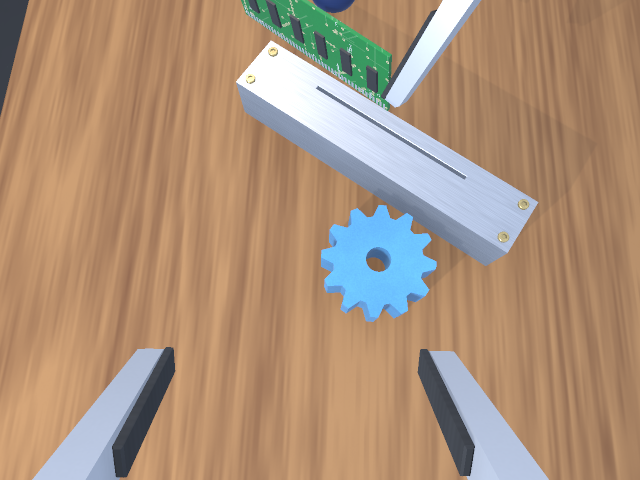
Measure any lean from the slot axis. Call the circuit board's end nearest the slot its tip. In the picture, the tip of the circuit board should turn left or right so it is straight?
left
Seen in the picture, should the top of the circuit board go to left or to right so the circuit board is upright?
right
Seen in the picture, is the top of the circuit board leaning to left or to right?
left
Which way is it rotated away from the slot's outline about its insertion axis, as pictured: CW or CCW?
CW
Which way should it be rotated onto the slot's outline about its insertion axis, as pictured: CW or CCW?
CCW
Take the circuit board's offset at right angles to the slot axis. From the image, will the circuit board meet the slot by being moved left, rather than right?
No
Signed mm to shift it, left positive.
-40.5 mm
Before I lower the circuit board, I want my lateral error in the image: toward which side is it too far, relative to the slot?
The left.
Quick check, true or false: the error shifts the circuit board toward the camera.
False
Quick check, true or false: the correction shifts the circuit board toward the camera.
True
